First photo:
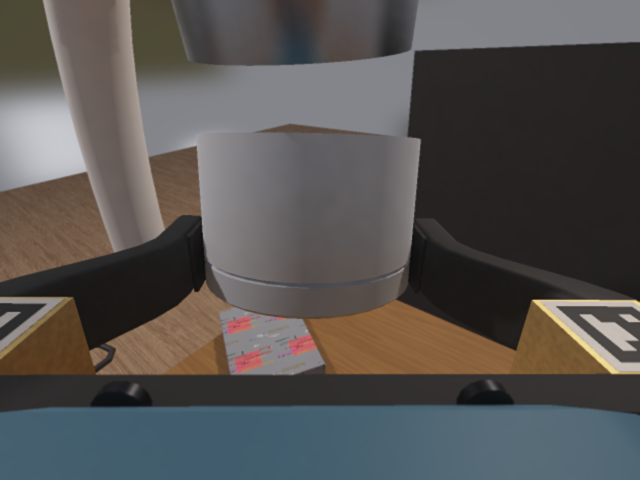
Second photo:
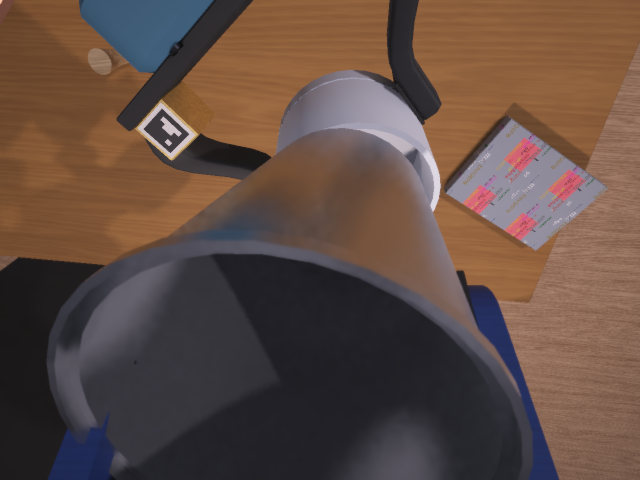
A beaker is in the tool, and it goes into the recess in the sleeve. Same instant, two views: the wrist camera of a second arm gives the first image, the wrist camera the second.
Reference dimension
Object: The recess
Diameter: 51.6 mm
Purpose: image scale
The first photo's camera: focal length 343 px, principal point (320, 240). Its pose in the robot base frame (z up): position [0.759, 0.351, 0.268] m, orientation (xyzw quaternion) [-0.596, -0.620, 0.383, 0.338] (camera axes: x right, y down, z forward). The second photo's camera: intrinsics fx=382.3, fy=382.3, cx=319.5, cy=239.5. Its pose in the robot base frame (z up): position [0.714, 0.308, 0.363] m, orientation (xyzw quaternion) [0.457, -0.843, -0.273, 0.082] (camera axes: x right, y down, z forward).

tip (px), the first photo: (300, 50)
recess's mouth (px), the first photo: (309, 138)
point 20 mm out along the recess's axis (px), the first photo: (310, 53)
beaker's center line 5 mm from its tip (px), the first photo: (298, 23)
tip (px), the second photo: (340, 212)
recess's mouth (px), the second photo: (354, 199)
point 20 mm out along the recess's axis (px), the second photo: (358, 243)
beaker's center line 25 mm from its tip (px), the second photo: (327, 258)
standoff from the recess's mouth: 17.6 mm
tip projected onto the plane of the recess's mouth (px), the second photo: (338, 175)
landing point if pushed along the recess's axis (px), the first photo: (300, 136)
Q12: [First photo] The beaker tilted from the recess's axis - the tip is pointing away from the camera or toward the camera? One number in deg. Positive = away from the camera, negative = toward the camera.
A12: 19.1
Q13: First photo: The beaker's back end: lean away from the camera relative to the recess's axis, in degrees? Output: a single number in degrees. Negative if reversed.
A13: -19.1
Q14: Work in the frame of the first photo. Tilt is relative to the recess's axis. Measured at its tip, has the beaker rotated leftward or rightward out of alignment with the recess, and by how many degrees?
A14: Rightward, 4.0°
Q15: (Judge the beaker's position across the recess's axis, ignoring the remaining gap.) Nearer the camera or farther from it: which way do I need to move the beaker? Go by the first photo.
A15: Farther from it.
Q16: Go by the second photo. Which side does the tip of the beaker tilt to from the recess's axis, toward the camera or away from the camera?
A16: away
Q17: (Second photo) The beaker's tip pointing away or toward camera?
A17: away
